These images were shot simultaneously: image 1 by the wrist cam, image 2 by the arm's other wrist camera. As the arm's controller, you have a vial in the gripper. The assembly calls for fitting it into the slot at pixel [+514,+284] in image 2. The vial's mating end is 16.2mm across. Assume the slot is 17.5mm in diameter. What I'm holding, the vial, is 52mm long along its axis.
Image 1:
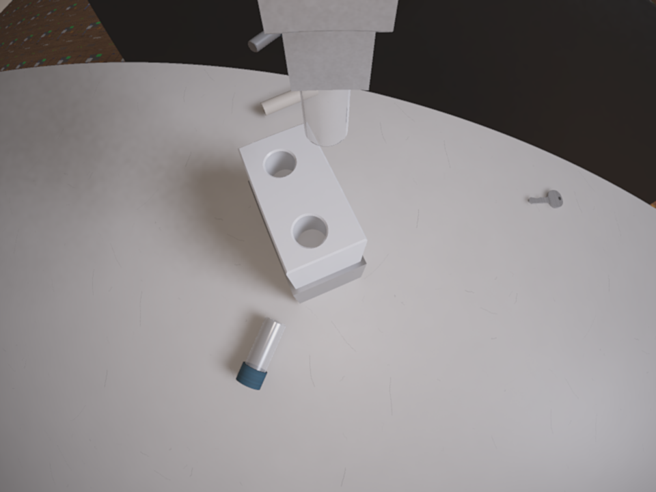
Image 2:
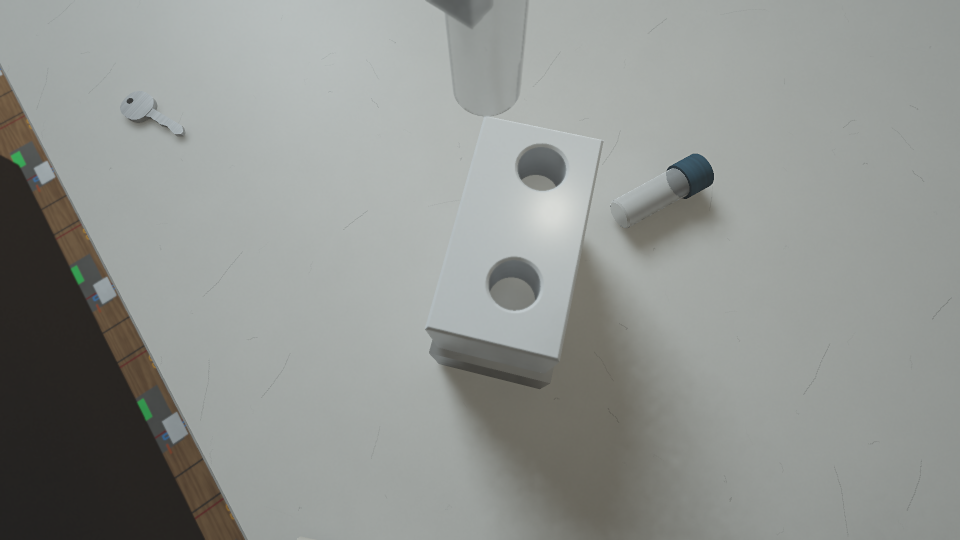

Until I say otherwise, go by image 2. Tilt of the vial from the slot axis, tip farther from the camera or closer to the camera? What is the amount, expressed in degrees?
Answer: 0 deg
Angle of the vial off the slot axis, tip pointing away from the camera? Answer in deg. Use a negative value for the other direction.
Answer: 0
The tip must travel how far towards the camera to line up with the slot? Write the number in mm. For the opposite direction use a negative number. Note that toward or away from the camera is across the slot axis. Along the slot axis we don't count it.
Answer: +32.2
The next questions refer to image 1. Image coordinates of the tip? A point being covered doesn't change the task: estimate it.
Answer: (326, 130)
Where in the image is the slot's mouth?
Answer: (279, 163)
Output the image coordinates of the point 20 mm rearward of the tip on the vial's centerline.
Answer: (325, 95)
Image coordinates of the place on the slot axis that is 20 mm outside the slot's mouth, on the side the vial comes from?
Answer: (274, 143)
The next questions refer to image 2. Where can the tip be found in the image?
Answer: (486, 89)
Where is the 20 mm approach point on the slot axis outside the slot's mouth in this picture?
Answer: (518, 266)
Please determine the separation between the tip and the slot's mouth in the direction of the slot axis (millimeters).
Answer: 57.9 mm
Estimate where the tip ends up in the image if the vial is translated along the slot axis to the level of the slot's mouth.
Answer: (487, 193)
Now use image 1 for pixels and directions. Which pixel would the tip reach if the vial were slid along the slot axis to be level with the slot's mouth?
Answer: (327, 195)
